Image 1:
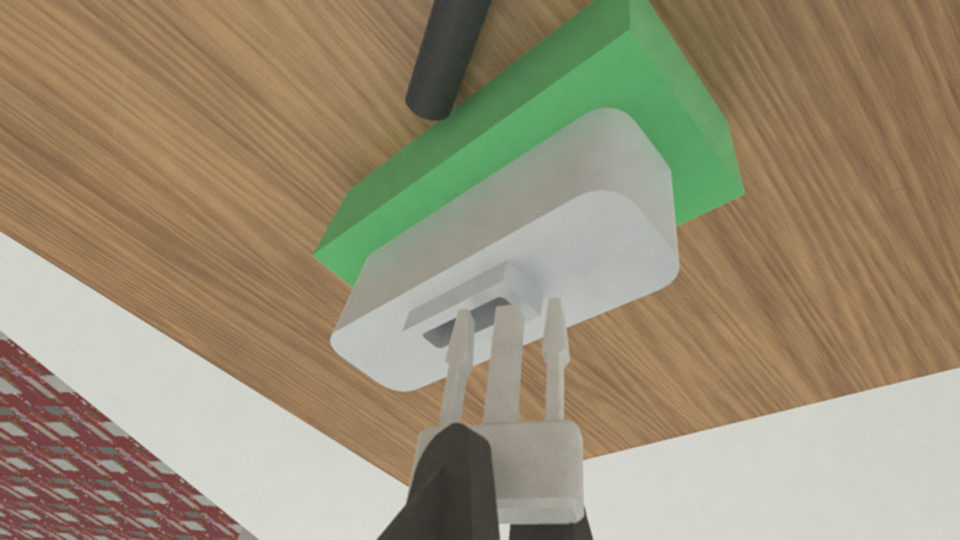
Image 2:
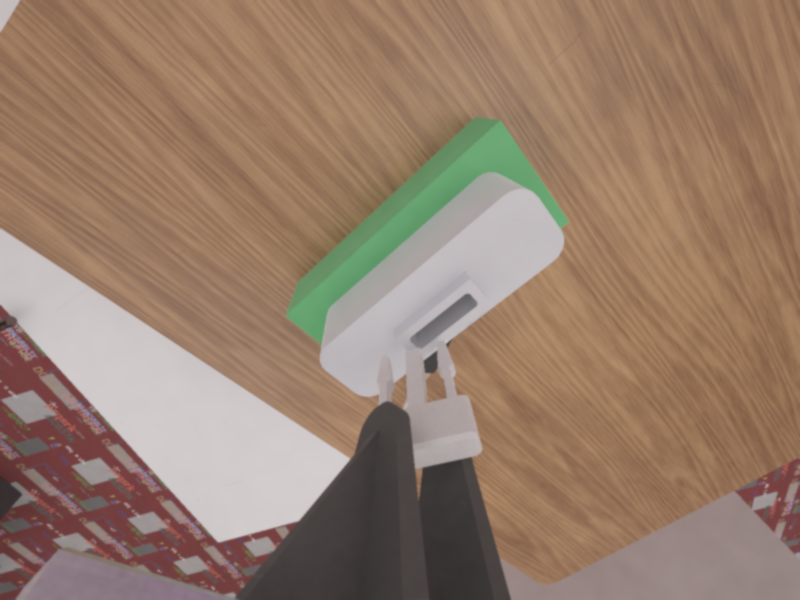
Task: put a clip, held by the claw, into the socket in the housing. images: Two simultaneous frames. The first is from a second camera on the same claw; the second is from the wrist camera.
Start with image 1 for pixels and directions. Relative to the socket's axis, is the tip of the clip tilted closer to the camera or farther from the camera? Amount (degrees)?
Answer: 0 degrees
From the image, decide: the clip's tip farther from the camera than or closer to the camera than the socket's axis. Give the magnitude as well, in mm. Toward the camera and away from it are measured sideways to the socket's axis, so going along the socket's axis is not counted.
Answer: closer, 11.3 mm
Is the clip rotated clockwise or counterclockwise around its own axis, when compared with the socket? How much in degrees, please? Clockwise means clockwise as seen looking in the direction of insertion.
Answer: clockwise, 25 degrees
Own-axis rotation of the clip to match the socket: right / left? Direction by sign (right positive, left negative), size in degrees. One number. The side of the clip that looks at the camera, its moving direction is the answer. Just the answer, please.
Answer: -25
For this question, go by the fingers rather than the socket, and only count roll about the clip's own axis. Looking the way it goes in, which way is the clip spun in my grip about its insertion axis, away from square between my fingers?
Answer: Clockwise
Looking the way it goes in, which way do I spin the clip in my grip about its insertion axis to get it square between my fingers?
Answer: Counterclockwise
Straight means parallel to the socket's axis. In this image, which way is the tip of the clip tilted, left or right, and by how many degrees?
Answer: Left, 4 degrees
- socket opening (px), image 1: (468, 324)
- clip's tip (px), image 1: (510, 311)
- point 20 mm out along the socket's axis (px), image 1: (449, 399)
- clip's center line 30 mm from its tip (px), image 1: (498, 444)
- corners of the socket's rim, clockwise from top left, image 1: (420, 334), (501, 295), (520, 312), (438, 349)
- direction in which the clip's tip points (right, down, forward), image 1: [0.11, -0.71, 0.70]
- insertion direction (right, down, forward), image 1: [0.18, -0.69, 0.70]
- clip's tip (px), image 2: (414, 354)
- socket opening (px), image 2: (443, 322)
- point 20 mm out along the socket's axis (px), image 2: (456, 357)
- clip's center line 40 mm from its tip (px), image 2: (421, 450)
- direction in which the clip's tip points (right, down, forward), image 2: [-0.02, -0.45, 0.89]
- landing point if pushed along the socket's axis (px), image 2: (413, 348)
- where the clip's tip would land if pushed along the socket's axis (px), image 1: (512, 299)
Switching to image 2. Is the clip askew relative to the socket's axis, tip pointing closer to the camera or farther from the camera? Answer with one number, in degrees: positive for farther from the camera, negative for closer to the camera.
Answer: 2
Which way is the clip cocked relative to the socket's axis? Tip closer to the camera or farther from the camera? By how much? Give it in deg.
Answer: farther, 2 degrees
